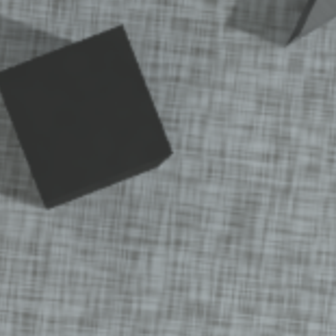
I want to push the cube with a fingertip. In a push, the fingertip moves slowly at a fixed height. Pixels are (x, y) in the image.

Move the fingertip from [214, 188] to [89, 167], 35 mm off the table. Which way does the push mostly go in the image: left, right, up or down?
left

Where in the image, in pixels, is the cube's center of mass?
[82, 124]

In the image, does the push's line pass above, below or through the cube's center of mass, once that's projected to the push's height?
Below it

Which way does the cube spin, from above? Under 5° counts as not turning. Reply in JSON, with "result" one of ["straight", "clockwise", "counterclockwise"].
{"result": "clockwise"}
